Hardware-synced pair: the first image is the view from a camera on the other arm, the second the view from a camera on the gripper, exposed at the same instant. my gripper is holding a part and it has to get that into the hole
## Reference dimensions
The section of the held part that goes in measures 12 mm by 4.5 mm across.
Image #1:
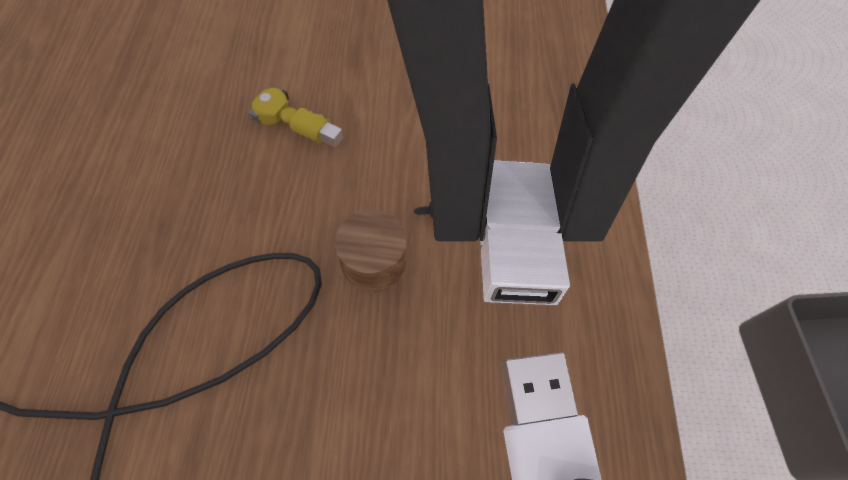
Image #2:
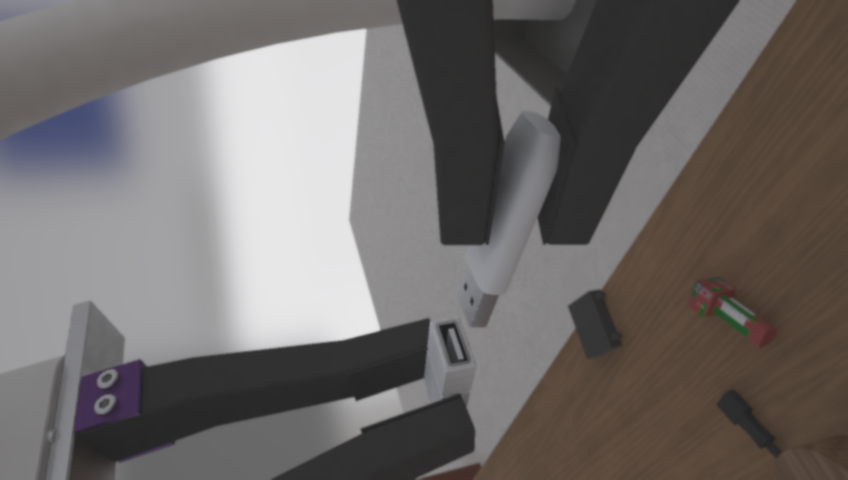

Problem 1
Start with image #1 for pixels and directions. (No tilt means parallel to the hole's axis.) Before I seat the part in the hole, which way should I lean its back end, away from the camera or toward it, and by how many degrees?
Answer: Toward the camera, by 15 degrees.

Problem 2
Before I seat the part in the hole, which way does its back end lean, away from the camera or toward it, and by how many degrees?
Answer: Away from the camera, by 15 degrees.

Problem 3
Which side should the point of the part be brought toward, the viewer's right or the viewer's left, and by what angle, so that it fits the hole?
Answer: The viewer's right, 5°

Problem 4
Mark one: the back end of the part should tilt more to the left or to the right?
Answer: left

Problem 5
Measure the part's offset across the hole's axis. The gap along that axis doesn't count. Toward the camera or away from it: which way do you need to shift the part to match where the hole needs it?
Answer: Toward

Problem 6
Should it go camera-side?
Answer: Yes.
